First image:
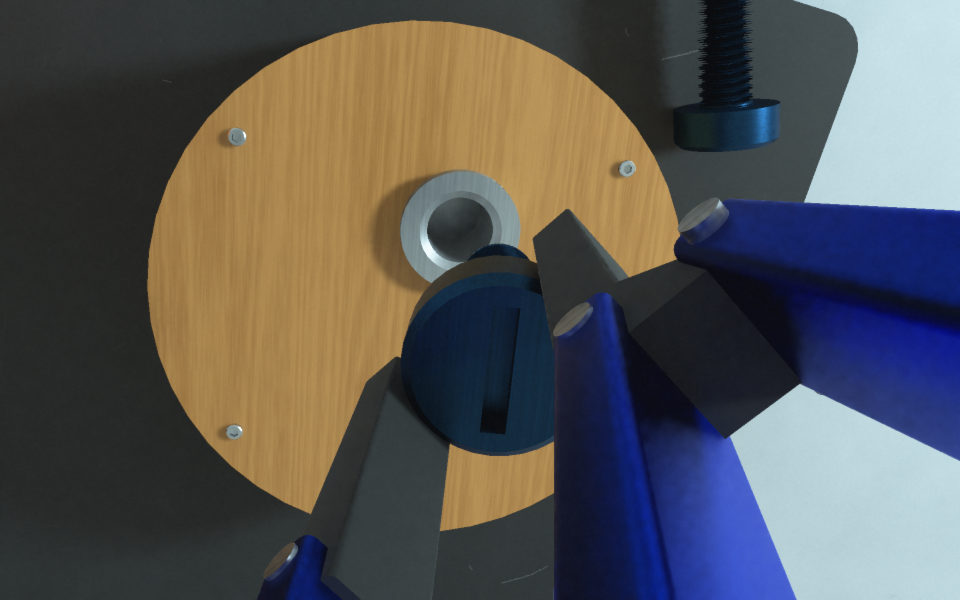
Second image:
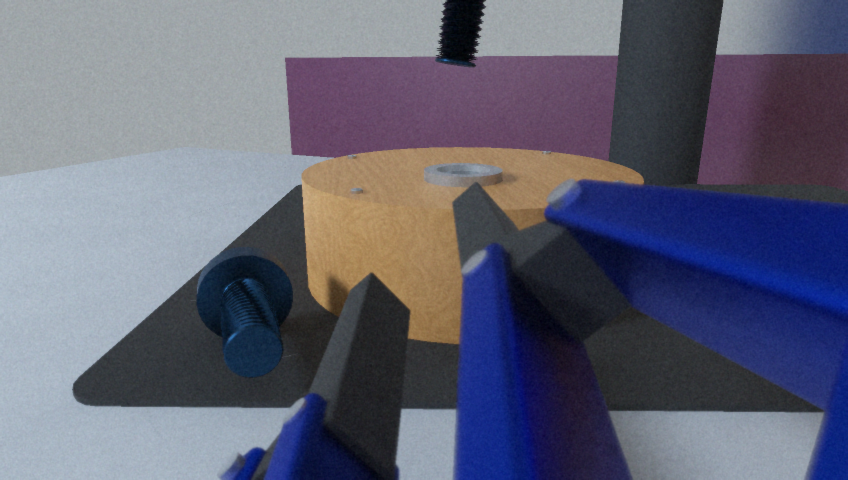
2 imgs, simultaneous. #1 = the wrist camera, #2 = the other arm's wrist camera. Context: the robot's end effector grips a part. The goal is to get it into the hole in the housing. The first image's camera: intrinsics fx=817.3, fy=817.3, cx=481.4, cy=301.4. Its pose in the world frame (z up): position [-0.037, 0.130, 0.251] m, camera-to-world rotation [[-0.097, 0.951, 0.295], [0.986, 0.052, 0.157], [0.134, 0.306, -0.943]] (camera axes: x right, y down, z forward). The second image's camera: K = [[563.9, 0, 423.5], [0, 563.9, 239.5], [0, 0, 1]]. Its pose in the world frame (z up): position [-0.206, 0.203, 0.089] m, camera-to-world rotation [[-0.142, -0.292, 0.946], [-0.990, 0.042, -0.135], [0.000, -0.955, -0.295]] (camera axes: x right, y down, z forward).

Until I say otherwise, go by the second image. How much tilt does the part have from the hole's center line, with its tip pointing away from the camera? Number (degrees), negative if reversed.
-3
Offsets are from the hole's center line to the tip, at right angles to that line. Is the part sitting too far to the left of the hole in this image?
Yes
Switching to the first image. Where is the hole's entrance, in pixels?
(461, 232)
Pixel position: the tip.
(498, 278)
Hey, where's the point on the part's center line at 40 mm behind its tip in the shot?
(499, 348)
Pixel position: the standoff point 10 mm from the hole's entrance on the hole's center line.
(465, 241)
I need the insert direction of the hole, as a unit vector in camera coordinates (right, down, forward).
[-0.13, -0.31, 0.94]
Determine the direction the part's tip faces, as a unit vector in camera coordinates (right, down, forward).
[0.02, -0.31, 0.95]
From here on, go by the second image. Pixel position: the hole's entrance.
(463, 169)
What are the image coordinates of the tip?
(455, 64)
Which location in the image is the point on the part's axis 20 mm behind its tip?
(464, 7)
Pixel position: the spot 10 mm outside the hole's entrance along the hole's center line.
(463, 143)
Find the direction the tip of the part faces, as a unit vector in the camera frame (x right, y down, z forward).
[-0.14, 0.96, 0.26]
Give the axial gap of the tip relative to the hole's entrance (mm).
39 mm
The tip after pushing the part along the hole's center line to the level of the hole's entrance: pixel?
(453, 169)
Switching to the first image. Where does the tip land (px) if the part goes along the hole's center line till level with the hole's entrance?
(474, 235)
